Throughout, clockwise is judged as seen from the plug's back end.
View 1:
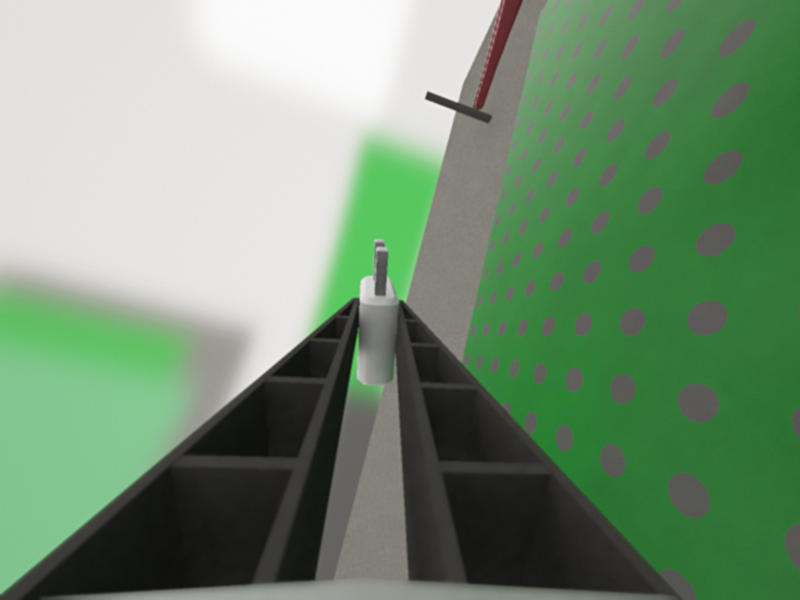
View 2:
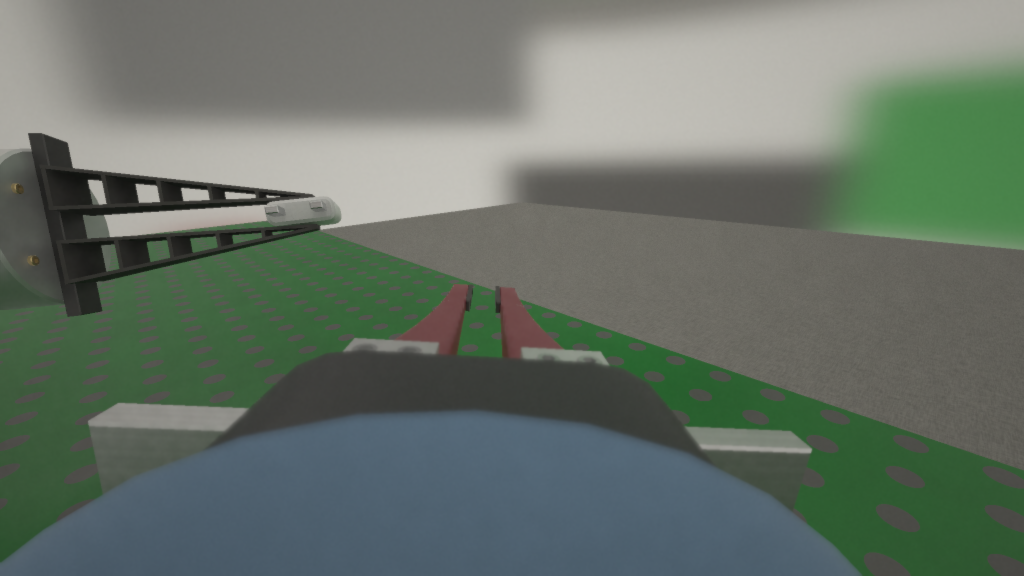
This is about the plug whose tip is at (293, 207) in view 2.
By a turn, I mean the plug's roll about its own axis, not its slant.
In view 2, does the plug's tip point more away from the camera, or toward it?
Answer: toward
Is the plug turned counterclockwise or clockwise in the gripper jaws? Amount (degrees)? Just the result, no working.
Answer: 3 deg clockwise
